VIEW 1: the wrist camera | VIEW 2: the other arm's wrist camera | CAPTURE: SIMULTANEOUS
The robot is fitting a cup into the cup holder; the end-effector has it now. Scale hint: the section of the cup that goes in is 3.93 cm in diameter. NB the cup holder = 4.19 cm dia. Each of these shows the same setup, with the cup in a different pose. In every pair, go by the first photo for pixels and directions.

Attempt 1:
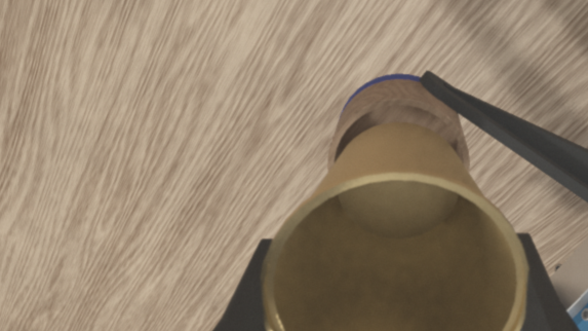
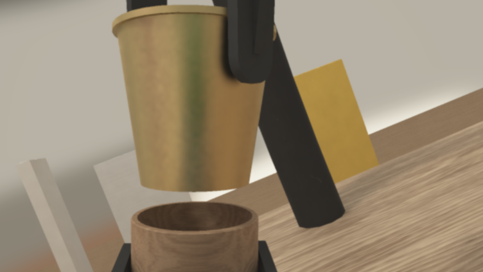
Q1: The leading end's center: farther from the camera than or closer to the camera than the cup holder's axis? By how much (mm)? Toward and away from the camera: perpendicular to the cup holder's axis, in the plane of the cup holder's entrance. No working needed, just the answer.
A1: 0.0 mm
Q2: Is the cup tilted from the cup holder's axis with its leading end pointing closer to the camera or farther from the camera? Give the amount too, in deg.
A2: 0.0 degrees
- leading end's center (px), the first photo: (399, 182)
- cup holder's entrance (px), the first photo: (399, 166)
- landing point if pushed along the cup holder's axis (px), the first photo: (399, 166)

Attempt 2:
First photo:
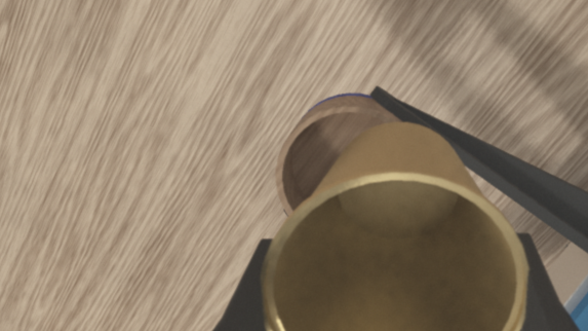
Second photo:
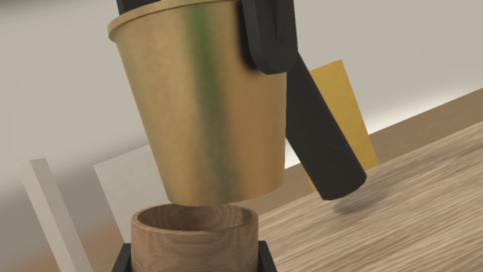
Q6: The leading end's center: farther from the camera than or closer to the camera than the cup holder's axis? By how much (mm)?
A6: closer, 1.2 mm
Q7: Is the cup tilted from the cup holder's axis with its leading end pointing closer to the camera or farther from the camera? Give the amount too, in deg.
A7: closer, 9.4 degrees
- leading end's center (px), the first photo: (399, 182)
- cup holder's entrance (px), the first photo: (349, 176)
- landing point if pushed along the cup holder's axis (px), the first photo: (397, 172)

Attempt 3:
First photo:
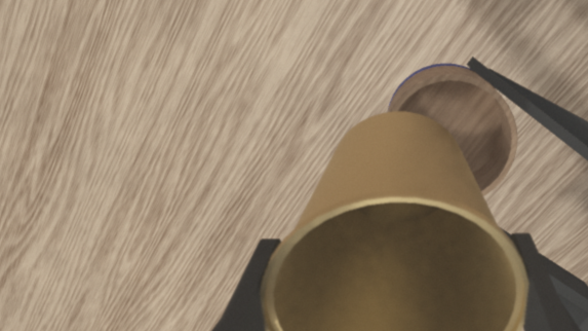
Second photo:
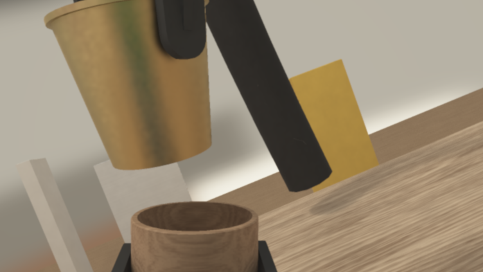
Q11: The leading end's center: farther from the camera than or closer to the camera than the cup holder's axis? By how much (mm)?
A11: farther, 1.0 mm
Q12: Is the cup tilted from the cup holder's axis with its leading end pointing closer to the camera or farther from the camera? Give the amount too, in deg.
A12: closer, 15.1 degrees
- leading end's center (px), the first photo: (398, 169)
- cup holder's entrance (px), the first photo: (450, 141)
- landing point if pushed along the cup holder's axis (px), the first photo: (399, 149)
